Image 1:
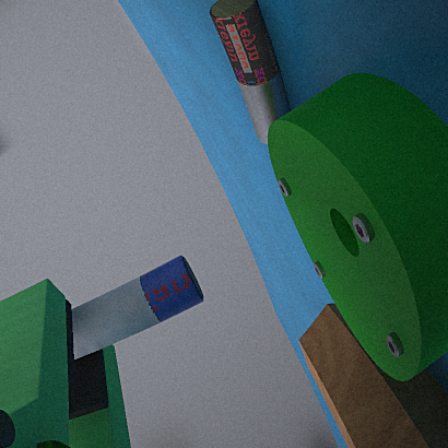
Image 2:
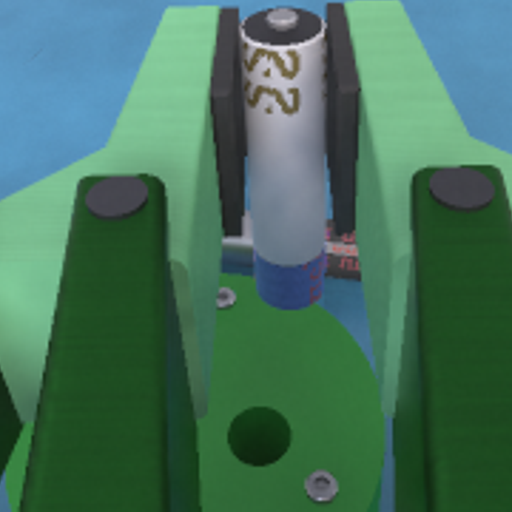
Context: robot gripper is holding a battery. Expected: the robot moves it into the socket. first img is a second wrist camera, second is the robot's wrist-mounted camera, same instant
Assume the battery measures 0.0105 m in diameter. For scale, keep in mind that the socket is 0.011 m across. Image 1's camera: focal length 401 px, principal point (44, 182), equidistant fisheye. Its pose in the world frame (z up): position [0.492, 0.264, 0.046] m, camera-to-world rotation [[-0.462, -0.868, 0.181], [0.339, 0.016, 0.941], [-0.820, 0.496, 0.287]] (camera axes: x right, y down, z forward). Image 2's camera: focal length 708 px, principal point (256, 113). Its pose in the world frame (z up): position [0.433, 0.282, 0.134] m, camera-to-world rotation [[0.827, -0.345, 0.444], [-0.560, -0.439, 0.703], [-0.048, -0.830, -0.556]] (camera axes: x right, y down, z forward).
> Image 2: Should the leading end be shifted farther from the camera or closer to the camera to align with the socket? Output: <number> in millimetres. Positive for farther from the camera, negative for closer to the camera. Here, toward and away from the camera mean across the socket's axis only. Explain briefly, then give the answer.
Image 2: leading end at (290, 285), socket at (259, 435)
Image 1: leading end at (193, 277), socket at (344, 232)
Let g be the gap along the axis, d the offset away from image 2's camera, and s the offset to the right in image 2
s ≈ 6.2 mm
In image 2 it looks 20.3 mm out along the axis: 0.53 g + 0.85 d - 0.04 s = 20.3
In image 1 it looks 29.6 mm out along the axis: 0.96 g + 0.19 d - 0.22 s = 29.6
Solving: g = 31.3 mm, d = 4.6 mm
Final answer: -4.6
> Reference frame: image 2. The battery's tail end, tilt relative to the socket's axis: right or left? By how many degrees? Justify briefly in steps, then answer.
Leading end at (290, 285)
30 mm back along its center line: (285, 122)
If it were straight, that would be at (285, 122)
The difference has a component of 0.0 px right
At about 7.78 px/mm, that's 0.0 / 7.78 = 0.0 mm
Its tail end leans asin(0.0 / 30) = 0° that way
Final answer: 0°
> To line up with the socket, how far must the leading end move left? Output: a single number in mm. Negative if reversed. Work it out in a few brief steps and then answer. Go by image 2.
Leading end at (290, 285), socket at (259, 435)
Gap along the axis ≈ 31.5 mm
Pushed straight in, it lands at (293, 408)
Its miss has a component of 35.9 px right
Scale that way ≈ 5.75 px/mm
Offset = 35.9 / 5.75 = 6.2 mm
Final answer: 6.2
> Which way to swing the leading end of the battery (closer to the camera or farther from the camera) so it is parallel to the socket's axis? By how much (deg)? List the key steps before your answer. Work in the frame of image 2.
If it were straight, the battery would be seen about 43° from end-on
It's seen about 43° from end-on
Its tail end leans 43 - 43 = 0°
Final answer: 0°
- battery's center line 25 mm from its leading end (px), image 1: (86, 328)
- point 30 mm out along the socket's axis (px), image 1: (217, 307)
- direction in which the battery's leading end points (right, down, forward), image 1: [0.82, -0.50, -0.29]
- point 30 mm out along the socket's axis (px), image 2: (250, 318)
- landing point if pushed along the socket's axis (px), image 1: (327, 198)
